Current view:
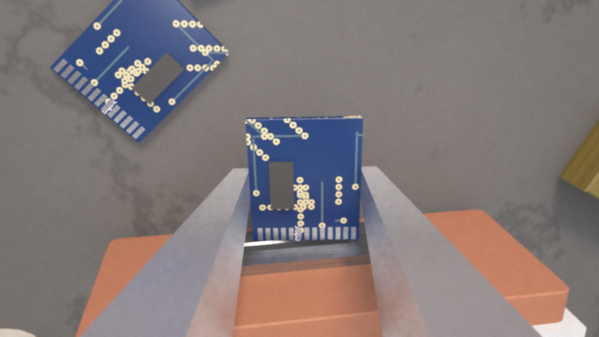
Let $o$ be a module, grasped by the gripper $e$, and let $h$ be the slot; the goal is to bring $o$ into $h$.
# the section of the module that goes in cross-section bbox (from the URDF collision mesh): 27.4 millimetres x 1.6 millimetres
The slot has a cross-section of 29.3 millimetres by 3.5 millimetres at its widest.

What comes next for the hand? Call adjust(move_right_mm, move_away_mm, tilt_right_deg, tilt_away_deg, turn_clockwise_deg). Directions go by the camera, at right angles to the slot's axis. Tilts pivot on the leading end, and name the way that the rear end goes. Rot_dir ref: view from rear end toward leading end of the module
adjust(-2.1, -1.4, 1, 3, -9)

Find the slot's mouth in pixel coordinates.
(297, 242)

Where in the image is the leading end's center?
(305, 239)

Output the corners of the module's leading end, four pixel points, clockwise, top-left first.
(253, 238), (358, 236), (358, 240), (253, 241)

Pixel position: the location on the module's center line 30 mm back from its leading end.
(304, 131)

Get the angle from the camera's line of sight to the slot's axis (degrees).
60 degrees

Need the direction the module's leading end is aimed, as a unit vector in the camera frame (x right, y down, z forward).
[0.02, 0.91, 0.41]

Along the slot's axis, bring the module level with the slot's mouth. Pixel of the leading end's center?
(305, 240)
